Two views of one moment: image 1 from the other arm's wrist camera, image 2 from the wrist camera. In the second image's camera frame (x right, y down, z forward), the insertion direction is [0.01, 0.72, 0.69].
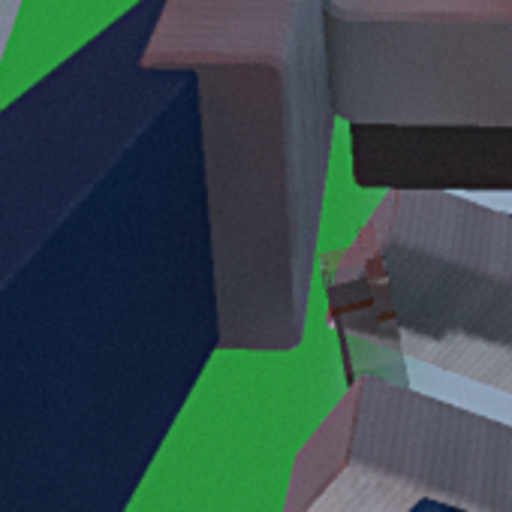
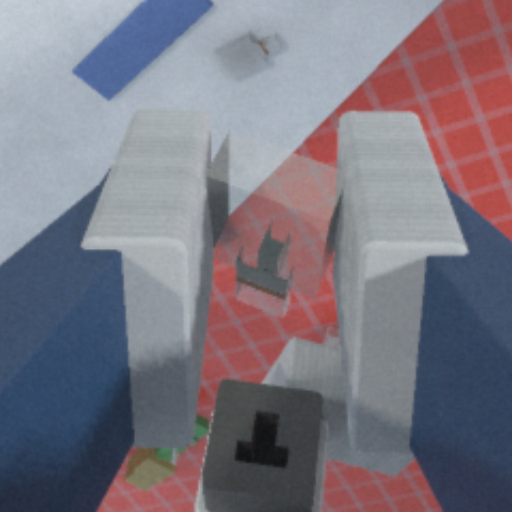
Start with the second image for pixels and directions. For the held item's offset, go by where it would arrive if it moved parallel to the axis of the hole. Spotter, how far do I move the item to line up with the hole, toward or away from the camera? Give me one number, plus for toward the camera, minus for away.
+10.2 mm
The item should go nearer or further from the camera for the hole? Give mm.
Nearer, 10.2 mm.
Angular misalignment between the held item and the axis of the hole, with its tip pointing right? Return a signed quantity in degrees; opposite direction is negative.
-2
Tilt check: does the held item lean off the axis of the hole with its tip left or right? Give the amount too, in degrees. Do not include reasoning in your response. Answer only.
left, 2 deg
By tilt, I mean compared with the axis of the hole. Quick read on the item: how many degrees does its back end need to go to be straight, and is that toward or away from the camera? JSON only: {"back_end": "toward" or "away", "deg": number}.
{"back_end": "away", "deg": 7}
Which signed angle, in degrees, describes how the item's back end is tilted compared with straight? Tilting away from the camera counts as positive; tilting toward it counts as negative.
-7°
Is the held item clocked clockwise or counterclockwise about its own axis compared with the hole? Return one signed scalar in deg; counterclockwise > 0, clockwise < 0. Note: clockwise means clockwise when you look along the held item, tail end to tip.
-14
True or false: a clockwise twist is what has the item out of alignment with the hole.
True
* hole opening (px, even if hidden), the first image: (444, 114)
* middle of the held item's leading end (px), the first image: (350, 256)
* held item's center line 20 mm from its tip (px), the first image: (375, 359)
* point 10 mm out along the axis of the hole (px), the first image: (444, 178)
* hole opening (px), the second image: (264, 437)
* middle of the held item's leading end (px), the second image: (268, 288)
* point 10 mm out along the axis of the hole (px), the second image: (264, 409)
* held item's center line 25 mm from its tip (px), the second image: (275, 195)
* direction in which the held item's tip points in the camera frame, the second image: [-0.02, 0.64, 0.77]
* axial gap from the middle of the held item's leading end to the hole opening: 25.4 mm
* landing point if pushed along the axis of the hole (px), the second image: (268, 372)
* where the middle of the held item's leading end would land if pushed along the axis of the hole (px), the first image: (338, 105)
